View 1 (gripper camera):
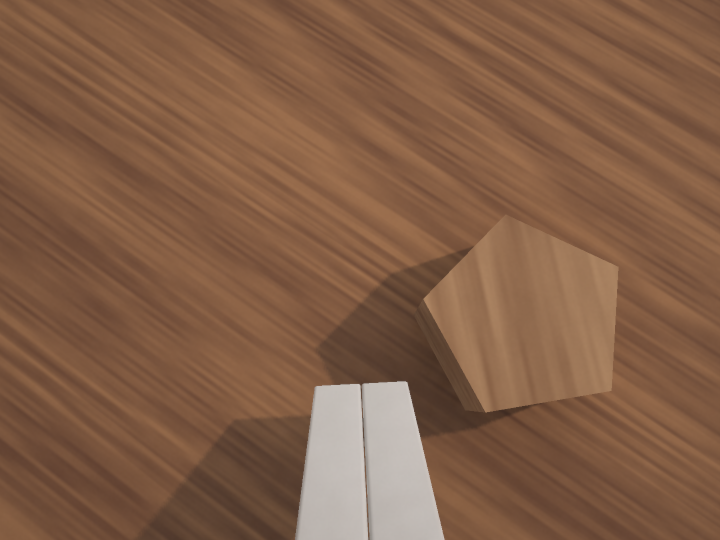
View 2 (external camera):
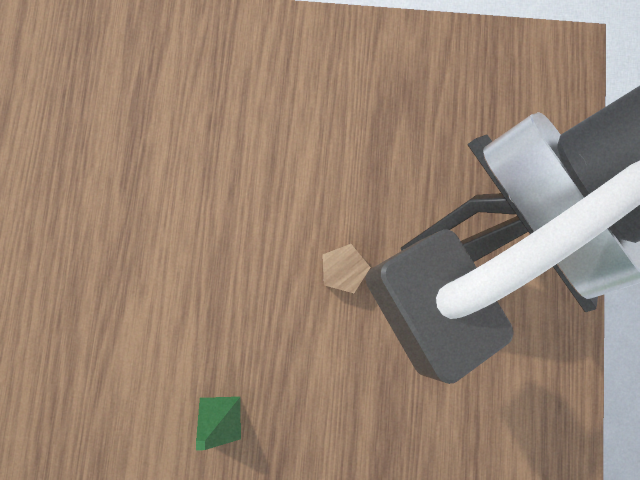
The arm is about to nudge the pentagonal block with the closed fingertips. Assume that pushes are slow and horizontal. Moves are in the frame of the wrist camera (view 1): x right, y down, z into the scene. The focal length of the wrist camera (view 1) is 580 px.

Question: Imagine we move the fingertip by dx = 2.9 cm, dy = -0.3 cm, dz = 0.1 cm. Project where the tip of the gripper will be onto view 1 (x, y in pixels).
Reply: (510, 390)

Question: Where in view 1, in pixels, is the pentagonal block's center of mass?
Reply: (514, 321)

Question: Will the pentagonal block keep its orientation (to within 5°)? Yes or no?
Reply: No

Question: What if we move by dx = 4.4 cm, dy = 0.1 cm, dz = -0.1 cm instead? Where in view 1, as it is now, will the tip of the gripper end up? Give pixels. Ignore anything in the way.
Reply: (590, 415)

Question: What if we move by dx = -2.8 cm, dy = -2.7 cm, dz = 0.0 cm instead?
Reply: (217, 268)

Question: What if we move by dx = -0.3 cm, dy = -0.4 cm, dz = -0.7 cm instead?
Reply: (348, 394)
